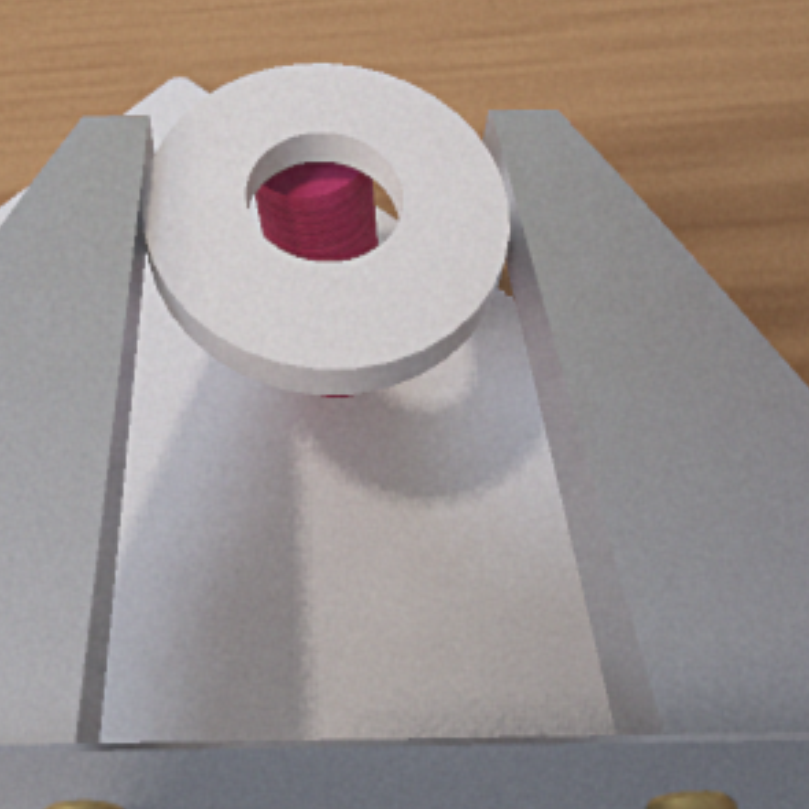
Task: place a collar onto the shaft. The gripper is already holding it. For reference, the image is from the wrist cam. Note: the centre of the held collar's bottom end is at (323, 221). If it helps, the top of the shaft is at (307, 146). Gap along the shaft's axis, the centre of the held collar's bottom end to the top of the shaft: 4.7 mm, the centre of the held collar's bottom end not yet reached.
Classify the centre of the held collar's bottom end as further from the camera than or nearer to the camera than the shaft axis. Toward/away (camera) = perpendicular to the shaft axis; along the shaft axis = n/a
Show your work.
Leading end at (323, 221), shaft at (307, 146)
Gap along the axis ≈ 4.7 mm
Pushed straight on, it lands at (326, 247)
Its miss has a component of 102.4 px nearer to the camera
Scale that way ≈ 6.77 px/mm
Offset = 102.4 / 6.77 = 15.1 mm
Answer: nearer

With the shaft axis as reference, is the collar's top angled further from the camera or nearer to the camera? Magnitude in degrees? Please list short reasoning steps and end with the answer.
If it were straight, the collar would be seen about 37° from end-on
It's seen about 36° from end-on
Its top leans 37 - 36 = 1° nearer to the camera, so its leading end points further from the camera
Answer: 1° nearer

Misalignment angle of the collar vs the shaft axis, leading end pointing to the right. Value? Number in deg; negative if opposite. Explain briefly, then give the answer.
Leading end at (323, 221)
10 mm back along its center line: (325, 163)
If it were straight, that would be at (314, 161)
The difference has a component of 10.9 px to the right
At about 9.6 px/mm, that's 10.9 / 9.6 = 1.1 mm
Its top leans asin(1.1 / 10) = 6° that way, so its leading end points to the left
Answer: -6

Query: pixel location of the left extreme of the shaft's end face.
(246, 155)

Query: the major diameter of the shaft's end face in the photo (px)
123

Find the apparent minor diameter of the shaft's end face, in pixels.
94
